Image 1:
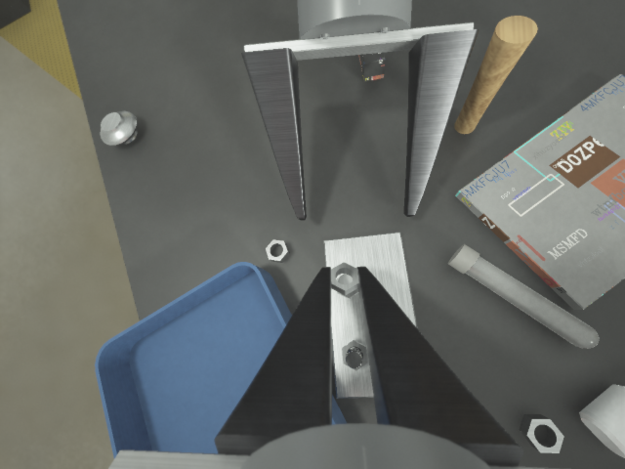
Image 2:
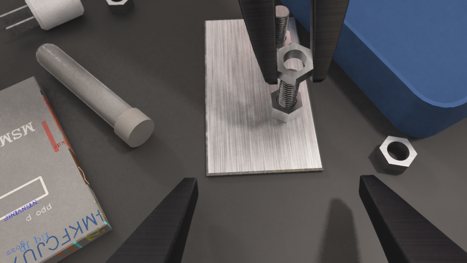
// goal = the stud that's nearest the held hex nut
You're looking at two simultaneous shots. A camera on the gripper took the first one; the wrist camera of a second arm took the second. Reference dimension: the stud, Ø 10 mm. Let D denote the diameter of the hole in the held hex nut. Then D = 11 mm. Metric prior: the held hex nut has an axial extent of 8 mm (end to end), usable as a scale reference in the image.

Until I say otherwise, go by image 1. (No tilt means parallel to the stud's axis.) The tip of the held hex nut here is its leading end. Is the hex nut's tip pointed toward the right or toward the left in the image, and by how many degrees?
Toward the left, 5°
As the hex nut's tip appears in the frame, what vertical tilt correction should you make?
Tip tilted up
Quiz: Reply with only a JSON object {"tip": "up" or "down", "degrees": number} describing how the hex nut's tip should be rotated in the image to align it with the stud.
{"tip": "up", "degrees": 15}
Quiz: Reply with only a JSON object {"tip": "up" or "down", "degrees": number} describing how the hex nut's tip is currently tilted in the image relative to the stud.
{"tip": "down", "degrees": 15}
